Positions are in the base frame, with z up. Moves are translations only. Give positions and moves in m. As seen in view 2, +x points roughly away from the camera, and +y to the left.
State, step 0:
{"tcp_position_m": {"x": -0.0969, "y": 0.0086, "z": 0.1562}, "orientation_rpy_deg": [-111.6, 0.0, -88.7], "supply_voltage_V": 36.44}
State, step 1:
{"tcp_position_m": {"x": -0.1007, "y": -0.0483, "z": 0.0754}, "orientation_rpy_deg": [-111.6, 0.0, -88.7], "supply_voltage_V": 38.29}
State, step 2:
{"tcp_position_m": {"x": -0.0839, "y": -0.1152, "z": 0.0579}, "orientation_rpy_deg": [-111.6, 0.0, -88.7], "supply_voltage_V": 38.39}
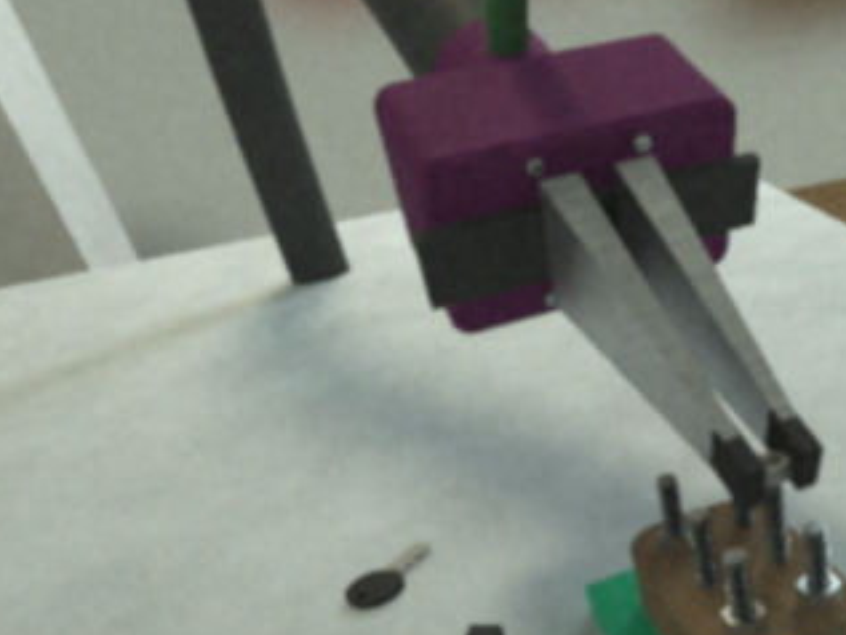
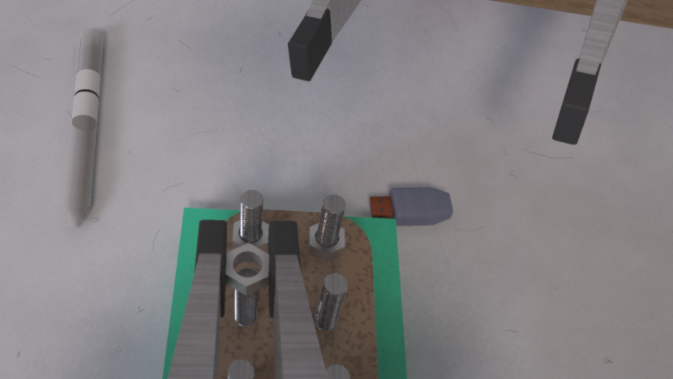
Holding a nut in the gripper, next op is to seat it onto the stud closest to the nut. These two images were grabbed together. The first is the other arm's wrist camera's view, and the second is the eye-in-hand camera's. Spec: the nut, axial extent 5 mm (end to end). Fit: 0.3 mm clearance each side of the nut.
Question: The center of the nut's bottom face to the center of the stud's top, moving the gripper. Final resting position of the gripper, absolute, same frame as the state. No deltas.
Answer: {"x": -0.0836, "y": -0.1152, "z": 0.0552}
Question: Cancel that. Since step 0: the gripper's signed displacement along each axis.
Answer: {"x": 0.0130, "y": -0.1238, "z": -0.0983}
